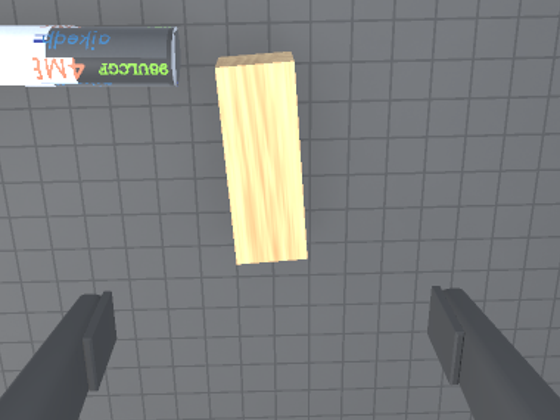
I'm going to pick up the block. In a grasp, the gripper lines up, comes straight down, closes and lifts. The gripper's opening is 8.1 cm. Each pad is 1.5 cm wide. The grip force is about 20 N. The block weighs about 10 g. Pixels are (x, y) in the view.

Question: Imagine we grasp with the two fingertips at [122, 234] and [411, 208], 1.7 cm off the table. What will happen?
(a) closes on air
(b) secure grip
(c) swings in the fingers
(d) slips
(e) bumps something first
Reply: a
